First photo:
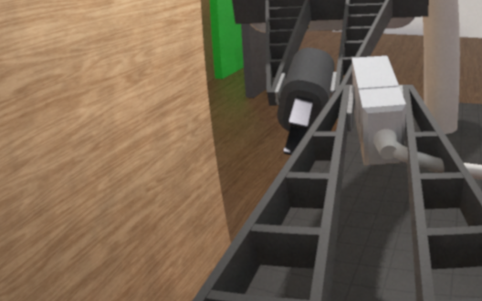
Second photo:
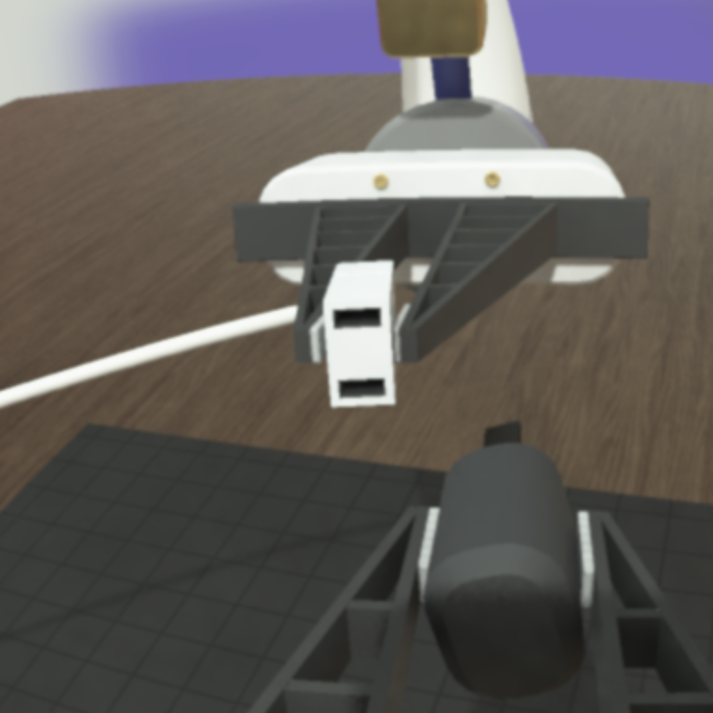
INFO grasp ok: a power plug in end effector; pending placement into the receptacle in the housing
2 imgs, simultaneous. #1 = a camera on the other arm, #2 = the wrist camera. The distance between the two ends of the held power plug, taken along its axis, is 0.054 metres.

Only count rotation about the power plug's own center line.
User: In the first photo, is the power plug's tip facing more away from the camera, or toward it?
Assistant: toward
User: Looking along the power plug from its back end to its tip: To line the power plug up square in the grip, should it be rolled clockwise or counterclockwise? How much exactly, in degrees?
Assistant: 16.2° clockwise
